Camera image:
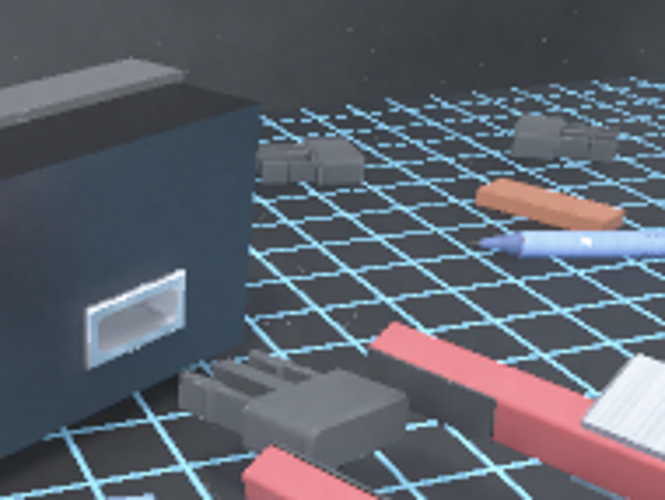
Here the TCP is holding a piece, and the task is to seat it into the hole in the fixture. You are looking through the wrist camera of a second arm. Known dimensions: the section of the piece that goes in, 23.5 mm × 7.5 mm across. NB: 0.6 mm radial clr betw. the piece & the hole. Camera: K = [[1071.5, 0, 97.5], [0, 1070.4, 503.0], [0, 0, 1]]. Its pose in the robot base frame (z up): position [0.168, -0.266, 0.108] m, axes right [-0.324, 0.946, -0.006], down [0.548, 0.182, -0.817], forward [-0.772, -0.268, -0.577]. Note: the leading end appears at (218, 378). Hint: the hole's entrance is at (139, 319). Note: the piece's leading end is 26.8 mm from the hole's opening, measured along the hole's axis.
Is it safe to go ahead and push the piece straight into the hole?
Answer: Not yet. Tilt the piece's tail end 8° further from the camera, pivoting on its leading end. Roll it 4° anticlockwise, as seen from its tail end. Move the piece 4.4 mm toward the top of the picture and 2.2 mm further from the camera. Then push it straight in.

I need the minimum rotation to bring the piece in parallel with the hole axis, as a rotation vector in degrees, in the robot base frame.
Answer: [-5, 3, 5]

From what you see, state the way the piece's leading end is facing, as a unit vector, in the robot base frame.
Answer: [-0.54, -0.83, -0.10]

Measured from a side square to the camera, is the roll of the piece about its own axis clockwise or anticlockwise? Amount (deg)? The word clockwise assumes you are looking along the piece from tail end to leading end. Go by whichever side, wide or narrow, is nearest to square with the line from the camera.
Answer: anticlockwise, 29°

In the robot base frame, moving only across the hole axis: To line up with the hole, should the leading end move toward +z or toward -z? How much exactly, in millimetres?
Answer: +z, 2.4 mm

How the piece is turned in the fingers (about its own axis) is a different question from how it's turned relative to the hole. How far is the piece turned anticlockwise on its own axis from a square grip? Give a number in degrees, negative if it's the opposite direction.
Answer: -22

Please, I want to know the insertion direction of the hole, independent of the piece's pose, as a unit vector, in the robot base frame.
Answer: [-0.46, -0.89, 0.00]

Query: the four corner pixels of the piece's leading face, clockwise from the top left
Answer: (179, 373), (256, 349), (254, 382), (178, 408)

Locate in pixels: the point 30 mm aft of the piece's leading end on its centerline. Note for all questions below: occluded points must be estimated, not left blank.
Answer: (332, 424)

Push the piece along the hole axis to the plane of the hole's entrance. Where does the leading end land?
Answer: (125, 335)

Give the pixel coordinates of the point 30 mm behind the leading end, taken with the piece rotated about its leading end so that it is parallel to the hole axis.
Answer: (340, 433)
